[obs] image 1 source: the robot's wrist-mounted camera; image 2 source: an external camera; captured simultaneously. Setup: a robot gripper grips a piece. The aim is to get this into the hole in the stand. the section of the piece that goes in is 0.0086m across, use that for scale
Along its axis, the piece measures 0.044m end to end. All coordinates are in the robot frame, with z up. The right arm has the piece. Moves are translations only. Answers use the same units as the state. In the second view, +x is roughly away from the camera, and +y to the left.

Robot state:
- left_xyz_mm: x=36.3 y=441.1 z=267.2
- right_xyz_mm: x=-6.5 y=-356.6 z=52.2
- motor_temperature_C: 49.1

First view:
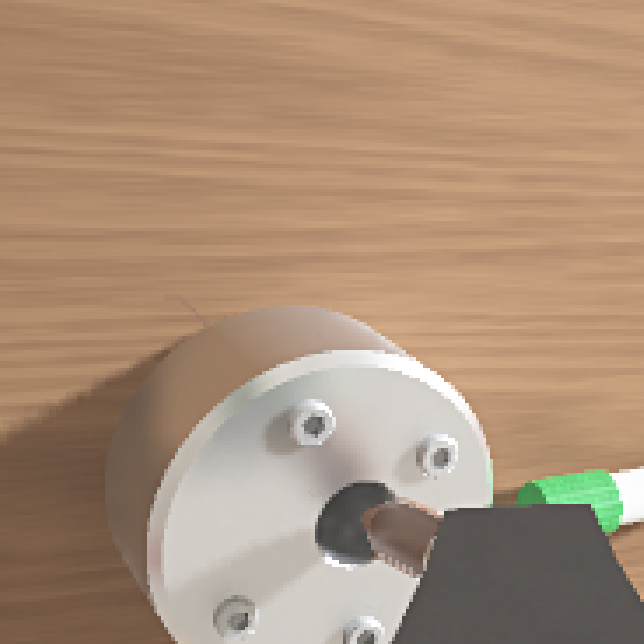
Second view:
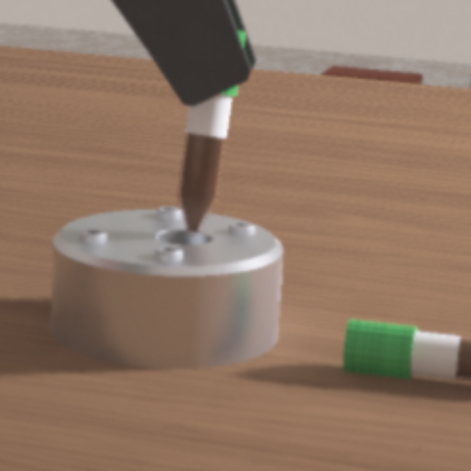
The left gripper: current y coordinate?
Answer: 441.1 mm
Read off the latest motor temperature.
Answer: 49.1 C
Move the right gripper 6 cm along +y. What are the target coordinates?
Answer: x=-6.5 y=-296.6 z=52.2
